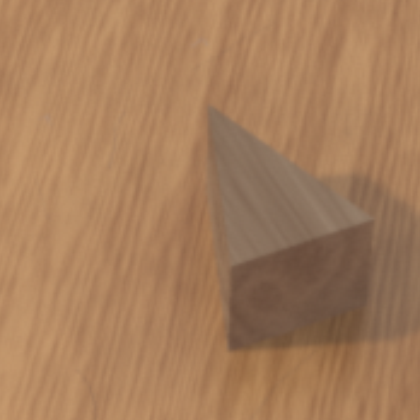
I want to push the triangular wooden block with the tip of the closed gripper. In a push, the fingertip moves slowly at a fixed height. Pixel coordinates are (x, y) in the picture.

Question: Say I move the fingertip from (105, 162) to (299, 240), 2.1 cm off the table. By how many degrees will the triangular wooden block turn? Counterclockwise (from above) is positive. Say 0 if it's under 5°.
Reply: 0
